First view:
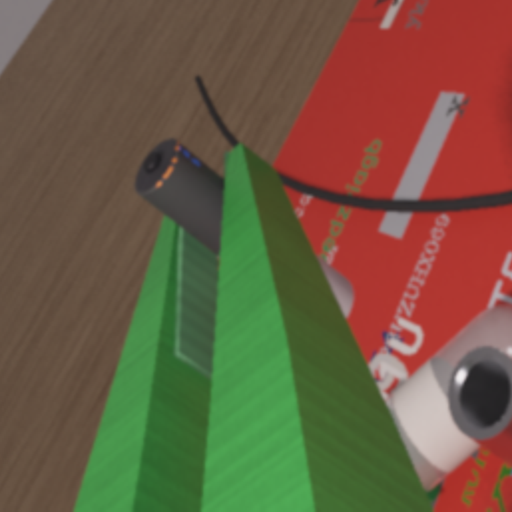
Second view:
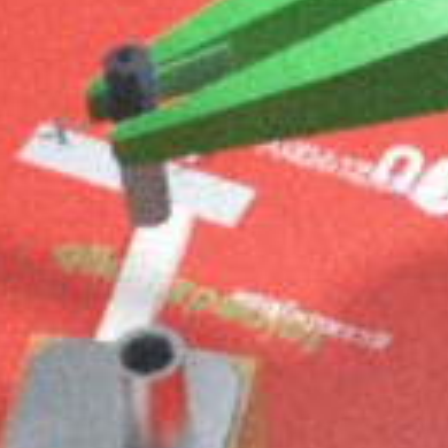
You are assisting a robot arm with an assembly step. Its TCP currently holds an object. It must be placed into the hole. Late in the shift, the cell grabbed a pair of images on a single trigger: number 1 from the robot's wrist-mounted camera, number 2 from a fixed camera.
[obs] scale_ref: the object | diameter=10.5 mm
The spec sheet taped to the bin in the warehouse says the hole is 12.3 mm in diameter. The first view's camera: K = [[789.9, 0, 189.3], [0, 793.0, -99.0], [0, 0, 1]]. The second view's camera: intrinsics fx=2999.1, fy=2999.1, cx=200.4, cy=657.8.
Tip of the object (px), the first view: (332, 305)
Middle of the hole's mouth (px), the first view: (482, 391)
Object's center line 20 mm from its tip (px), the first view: (255, 244)
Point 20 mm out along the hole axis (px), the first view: (412, 342)
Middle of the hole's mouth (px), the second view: (146, 352)
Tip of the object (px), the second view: (149, 214)
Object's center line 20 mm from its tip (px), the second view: (139, 144)
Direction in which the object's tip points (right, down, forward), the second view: [0.10, 0.64, 0.77]
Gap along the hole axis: 43 mm
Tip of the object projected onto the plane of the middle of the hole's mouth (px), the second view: (166, 344)
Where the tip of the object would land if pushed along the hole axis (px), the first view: (491, 415)
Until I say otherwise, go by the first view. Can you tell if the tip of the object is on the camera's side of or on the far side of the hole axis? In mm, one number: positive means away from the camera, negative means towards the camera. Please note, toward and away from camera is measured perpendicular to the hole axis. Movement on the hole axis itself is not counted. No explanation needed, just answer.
-4
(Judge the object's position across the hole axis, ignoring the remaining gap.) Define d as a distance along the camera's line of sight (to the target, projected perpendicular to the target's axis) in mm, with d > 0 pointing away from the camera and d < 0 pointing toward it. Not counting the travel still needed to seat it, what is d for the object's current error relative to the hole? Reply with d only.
-4
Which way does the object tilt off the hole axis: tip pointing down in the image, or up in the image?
Down
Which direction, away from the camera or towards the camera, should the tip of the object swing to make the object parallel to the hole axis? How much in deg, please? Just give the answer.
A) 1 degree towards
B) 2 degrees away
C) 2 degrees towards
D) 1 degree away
C
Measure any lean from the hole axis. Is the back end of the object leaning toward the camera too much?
Yes
